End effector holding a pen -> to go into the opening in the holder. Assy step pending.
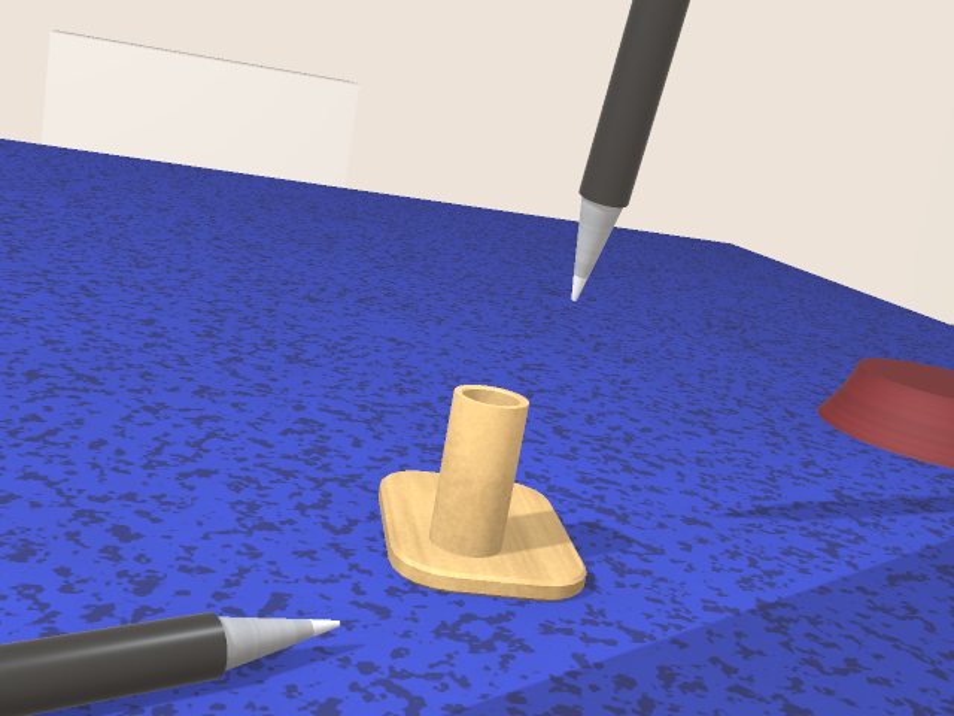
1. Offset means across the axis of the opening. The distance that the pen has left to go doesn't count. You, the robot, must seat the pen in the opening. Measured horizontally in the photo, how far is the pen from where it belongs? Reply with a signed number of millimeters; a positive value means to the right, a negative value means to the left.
+13.0 mm

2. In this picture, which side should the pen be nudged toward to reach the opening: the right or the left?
It should be nudged toward the left.

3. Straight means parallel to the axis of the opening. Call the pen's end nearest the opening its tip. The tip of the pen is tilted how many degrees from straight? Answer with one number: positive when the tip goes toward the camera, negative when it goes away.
-12°

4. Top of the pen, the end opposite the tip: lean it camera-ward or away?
Away

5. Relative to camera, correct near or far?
Near

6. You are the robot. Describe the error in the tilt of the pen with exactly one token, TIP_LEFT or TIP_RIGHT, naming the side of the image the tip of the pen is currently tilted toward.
TIP_LEFT

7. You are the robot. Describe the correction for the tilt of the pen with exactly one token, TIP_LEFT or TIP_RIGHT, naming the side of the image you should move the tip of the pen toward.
TIP_RIGHT
